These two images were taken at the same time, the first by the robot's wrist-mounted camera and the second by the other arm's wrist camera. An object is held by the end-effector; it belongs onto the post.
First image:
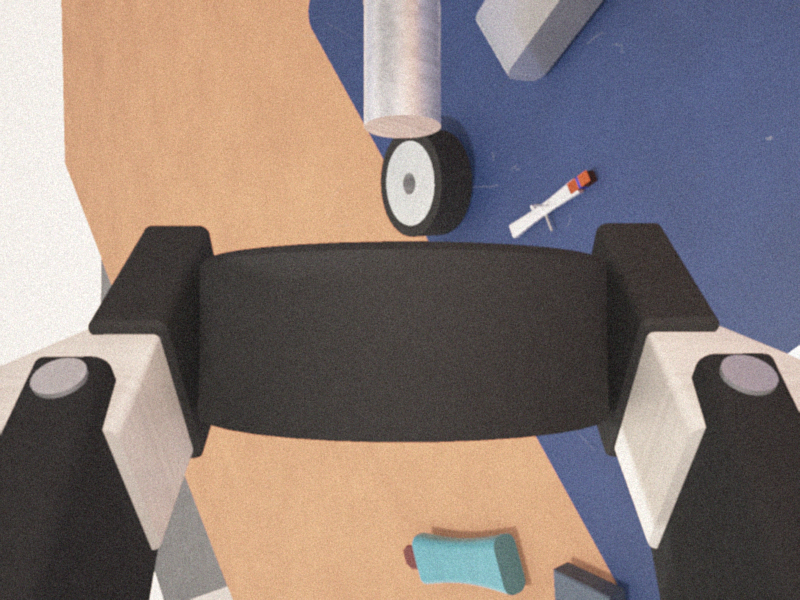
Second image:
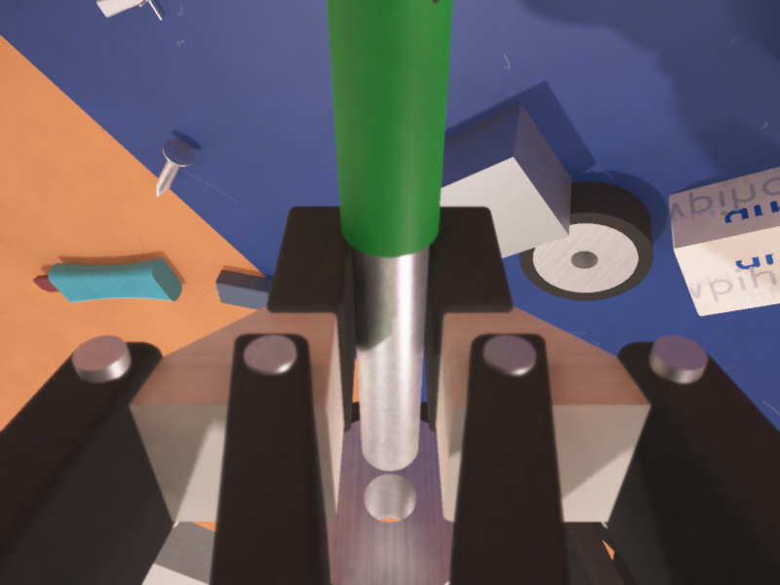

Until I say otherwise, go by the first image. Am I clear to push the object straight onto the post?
Yes. It's lined up and straight, so push it straight on.
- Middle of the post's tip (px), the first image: (402, 127)
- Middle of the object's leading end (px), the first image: (403, 265)
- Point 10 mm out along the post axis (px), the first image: (402, 207)
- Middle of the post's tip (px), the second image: (390, 445)
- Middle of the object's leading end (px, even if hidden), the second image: (390, 497)
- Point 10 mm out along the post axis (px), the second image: (390, 477)
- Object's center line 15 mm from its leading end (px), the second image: (390, 535)
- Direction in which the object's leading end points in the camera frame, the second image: [0.00, -0.73, -0.69]
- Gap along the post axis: 17 mm
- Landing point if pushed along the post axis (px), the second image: (390, 446)
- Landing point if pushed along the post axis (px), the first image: (402, 126)
